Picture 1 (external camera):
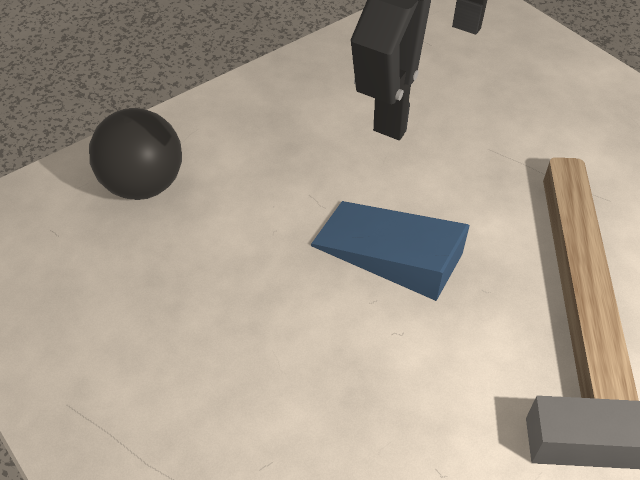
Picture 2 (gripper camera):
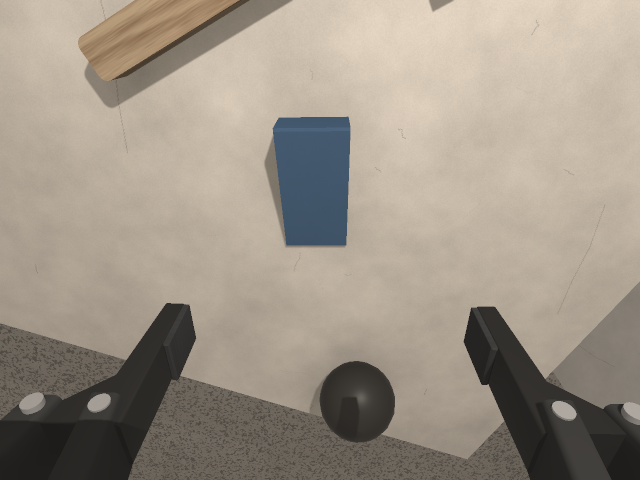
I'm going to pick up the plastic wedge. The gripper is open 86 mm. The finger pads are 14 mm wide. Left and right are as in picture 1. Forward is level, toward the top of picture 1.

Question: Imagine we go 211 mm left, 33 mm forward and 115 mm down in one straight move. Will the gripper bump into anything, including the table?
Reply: Yes
